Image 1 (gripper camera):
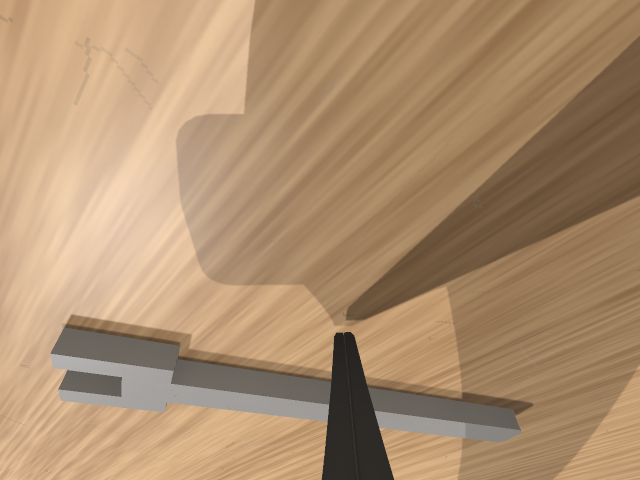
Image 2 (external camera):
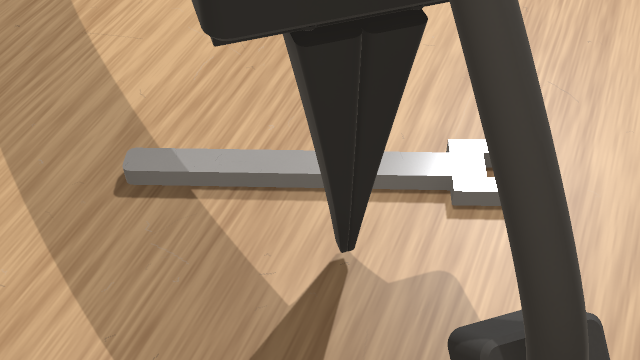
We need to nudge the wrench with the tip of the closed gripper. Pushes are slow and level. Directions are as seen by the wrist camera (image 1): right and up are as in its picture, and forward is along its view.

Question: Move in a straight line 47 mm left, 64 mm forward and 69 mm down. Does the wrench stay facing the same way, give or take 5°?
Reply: No

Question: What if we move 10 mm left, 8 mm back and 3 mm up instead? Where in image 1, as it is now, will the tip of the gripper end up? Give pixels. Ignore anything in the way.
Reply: (310, 332)
